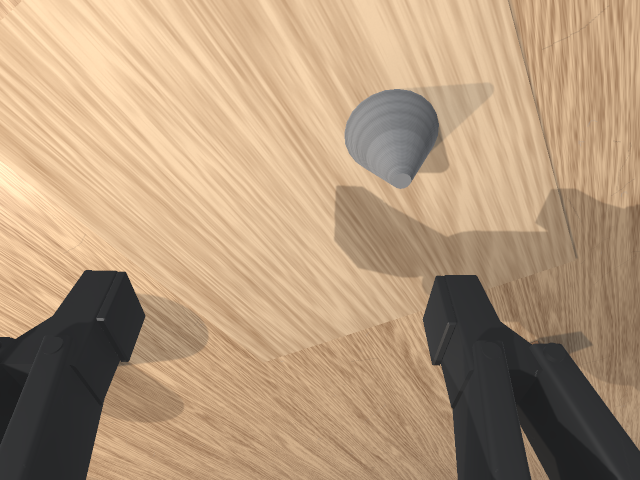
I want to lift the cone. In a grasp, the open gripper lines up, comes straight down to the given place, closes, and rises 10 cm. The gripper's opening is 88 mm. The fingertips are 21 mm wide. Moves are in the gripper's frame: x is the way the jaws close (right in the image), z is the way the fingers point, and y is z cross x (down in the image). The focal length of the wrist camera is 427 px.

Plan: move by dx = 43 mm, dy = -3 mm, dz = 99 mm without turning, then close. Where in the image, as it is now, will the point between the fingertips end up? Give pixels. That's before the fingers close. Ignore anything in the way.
[390, 126]

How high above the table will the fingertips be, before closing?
25 mm

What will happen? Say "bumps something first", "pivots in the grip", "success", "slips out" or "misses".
slips out
